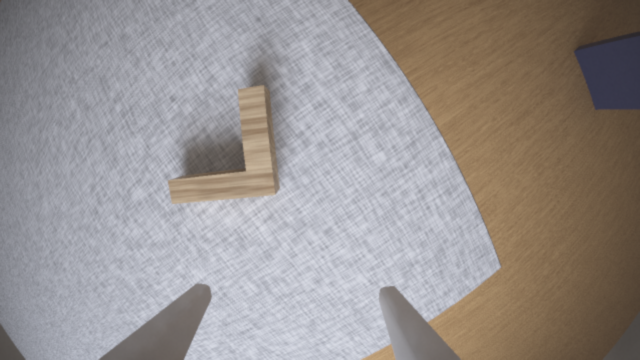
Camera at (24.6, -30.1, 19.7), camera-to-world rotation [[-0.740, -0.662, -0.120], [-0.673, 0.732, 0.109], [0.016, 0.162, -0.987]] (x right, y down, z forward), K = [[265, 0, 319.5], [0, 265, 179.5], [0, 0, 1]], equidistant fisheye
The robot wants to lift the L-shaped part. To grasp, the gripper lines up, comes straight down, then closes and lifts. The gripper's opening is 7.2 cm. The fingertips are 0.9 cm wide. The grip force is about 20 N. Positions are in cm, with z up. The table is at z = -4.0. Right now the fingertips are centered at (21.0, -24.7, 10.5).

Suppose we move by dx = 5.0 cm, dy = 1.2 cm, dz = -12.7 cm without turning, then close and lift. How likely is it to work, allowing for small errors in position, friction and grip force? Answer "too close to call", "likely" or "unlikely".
unlikely

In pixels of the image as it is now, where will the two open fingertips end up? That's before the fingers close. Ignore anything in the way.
(213, 184) and (293, 183)
